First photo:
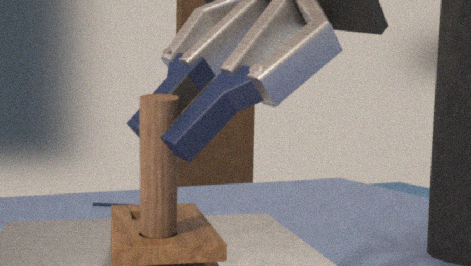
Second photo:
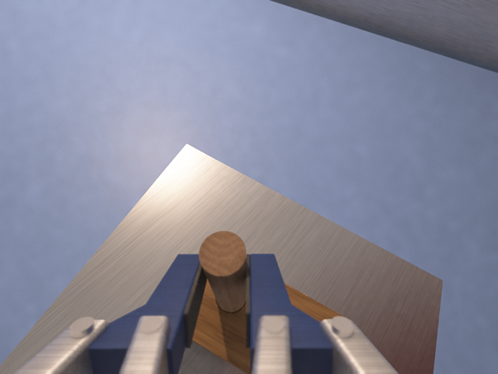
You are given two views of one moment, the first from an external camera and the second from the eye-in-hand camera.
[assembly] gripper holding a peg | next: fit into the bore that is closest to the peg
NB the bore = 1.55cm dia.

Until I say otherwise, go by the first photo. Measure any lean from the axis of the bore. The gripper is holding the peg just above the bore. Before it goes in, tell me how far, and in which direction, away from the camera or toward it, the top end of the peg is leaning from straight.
11 degrees, toward the camera

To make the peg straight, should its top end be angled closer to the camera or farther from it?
It should be angled farther from the camera.

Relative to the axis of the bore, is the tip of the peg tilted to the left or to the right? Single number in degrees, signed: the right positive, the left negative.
0
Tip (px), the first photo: (158,229)
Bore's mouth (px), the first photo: (158,233)
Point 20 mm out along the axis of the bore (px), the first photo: (158,183)
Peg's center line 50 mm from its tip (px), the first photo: (159,107)
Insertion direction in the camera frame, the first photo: [-0.02, 1.00, 0.07]
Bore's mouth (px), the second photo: (231,295)
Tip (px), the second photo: (231,295)
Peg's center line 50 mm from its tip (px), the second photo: (223,256)
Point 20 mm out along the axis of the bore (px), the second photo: (236,289)
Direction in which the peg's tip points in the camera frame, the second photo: [0.00, 0.57, 0.82]
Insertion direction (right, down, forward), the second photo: [-0.16, 0.47, 0.87]
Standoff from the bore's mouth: 1.5 mm
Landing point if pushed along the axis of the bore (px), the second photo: (231,295)
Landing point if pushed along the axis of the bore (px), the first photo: (158,233)
